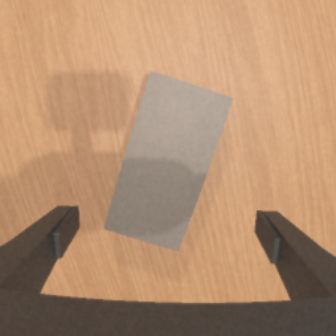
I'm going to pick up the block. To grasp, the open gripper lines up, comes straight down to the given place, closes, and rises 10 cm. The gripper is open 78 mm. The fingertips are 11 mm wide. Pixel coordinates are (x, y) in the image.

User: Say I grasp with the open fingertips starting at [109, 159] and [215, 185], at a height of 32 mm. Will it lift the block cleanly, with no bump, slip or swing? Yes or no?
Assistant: Yes
